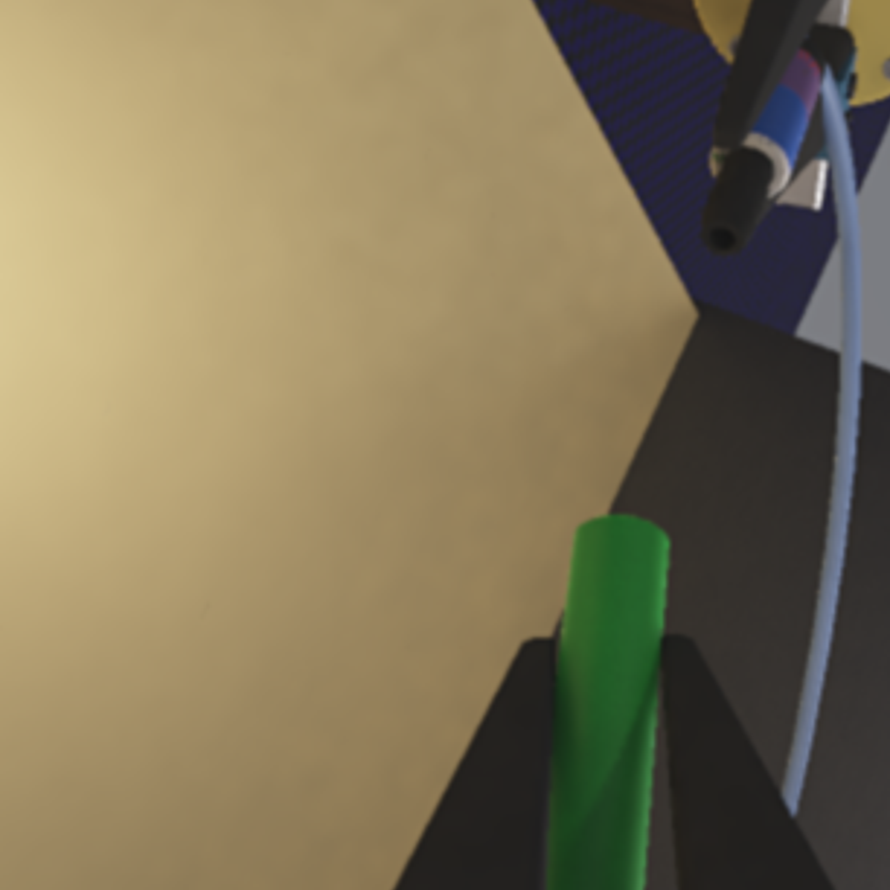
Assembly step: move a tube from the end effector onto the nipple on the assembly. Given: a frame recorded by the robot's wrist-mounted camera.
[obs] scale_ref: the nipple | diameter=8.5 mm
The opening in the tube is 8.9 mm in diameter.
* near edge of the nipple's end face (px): (728, 222)
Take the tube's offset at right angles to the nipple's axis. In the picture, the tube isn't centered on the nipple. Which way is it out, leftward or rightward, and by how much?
Rightward, 1.5 mm
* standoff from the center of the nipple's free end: 55.7 mm
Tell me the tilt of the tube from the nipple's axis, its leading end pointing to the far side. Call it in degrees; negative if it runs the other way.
-1
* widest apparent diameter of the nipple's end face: 45 px
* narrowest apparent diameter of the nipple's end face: 33 px
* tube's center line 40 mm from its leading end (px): (587, 877)
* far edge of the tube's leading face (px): (612, 561)
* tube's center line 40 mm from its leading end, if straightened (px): (503, 853)
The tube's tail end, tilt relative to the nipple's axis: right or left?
right
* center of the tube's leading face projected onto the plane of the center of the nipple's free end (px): (733, 237)
